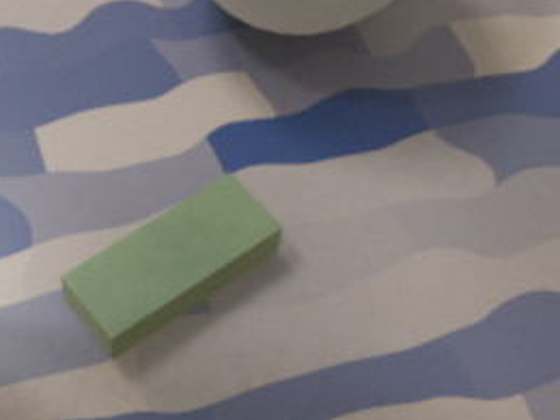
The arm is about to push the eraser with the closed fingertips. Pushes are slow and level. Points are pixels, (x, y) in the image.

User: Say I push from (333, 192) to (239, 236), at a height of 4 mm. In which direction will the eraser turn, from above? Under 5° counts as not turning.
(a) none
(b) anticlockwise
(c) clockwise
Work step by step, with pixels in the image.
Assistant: In the image, it goes mostly left.
The center of mass is at (172, 263).
The push's line passes through the center of mass.
Pushing left, through the center of mass, slides it with almost no turn.
Answer: a
